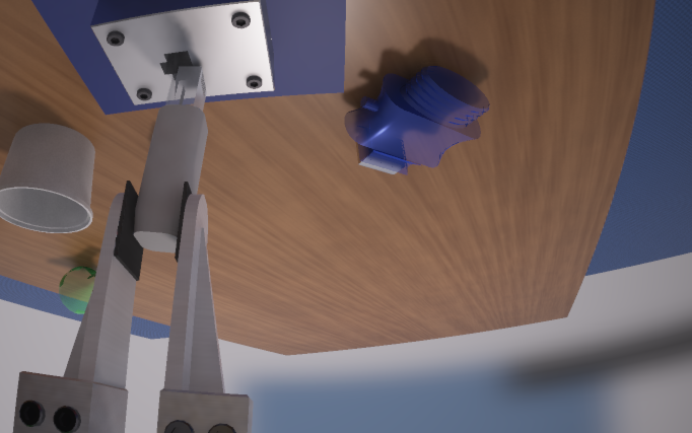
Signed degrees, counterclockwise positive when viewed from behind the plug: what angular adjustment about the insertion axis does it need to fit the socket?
+6
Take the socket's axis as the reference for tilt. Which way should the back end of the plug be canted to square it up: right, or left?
It should be canted right.
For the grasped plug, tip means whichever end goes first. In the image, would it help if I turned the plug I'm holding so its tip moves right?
No
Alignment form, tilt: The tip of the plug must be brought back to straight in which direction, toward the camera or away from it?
The tip must be brought back 2° away from the camera.
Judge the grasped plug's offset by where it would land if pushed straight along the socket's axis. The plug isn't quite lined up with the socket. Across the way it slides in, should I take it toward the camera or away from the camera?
toward
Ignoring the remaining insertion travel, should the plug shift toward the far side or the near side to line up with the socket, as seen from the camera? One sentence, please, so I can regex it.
It should shift toward the near side.
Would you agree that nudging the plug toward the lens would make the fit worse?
No
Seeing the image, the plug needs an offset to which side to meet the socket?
The left
